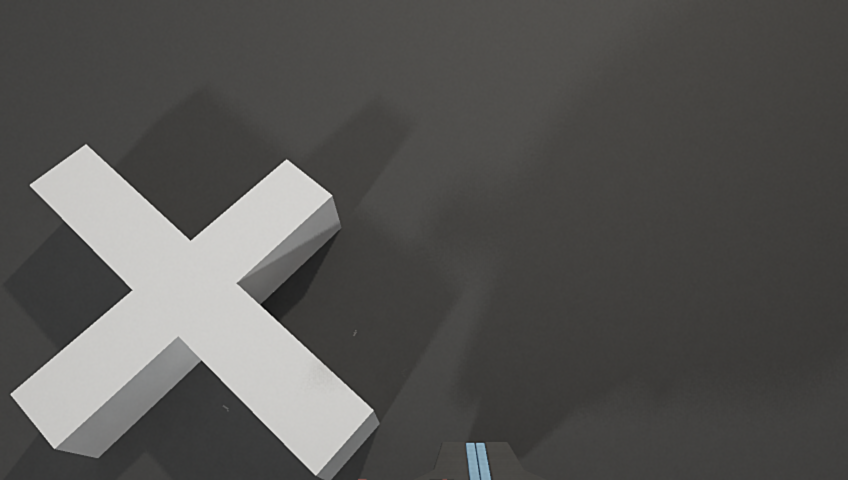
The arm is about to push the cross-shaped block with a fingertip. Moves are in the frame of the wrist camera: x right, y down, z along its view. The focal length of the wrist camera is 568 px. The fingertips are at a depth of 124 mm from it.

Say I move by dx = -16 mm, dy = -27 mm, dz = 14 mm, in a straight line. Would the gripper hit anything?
Yes.
